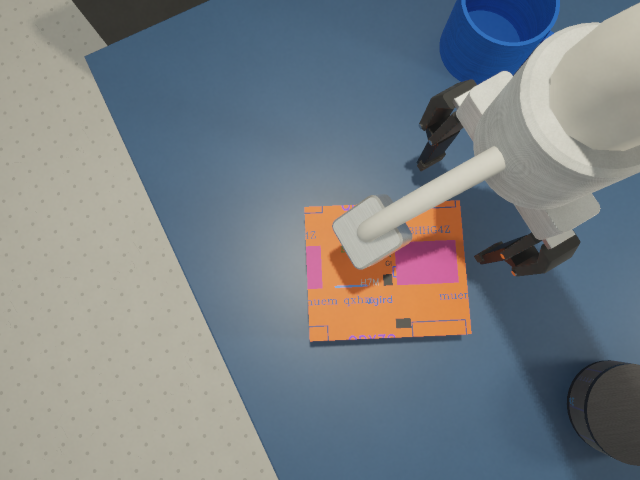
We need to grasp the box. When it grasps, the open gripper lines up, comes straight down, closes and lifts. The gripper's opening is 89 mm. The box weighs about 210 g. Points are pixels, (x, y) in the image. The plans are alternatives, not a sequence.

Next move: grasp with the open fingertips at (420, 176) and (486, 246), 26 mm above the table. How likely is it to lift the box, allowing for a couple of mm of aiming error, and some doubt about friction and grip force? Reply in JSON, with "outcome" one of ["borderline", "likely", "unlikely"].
{"outcome": "unlikely"}

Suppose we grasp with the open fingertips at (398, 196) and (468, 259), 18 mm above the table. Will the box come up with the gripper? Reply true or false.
false
